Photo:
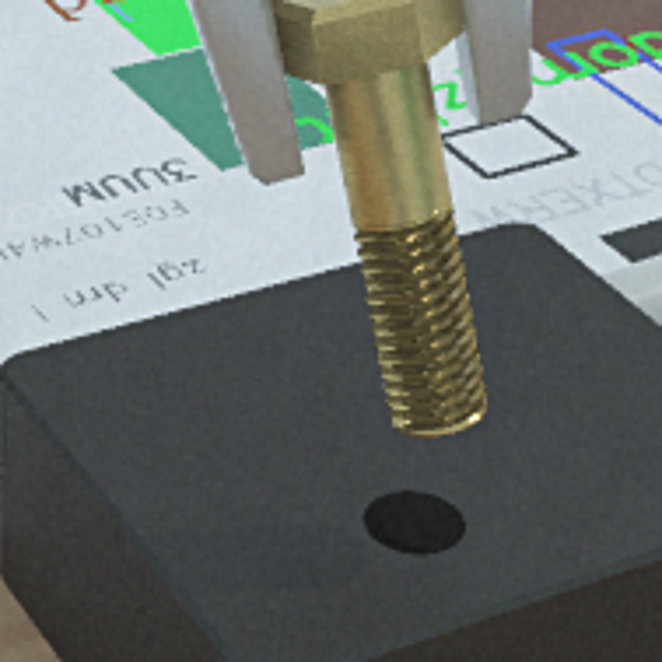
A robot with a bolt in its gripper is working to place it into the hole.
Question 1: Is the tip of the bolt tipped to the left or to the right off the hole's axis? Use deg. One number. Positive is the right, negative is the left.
17
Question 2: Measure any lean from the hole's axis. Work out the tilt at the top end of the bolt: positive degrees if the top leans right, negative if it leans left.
-17°
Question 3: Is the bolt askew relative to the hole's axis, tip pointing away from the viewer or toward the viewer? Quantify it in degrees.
toward, 7°
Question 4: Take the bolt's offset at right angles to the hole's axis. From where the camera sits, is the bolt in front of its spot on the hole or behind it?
in front
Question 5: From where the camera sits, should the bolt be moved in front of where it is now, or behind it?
behind
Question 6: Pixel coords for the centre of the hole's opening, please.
(414, 522)
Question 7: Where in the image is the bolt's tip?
(440, 415)
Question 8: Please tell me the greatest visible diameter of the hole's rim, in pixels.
103 px
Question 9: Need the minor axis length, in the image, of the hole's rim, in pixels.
63 px
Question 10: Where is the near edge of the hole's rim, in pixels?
(409, 554)
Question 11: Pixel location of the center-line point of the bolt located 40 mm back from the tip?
(379, 94)
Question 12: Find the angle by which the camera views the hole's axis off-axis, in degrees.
52°
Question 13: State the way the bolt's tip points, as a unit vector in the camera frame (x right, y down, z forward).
[0.24, 0.81, 0.53]
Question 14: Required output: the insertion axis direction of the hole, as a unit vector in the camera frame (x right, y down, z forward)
[-0.03, 0.73, 0.68]
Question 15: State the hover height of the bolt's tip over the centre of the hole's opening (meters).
0.0174 m
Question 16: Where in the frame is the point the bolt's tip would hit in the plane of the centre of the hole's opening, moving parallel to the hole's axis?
(422, 529)
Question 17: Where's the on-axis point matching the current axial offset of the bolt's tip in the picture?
(431, 408)
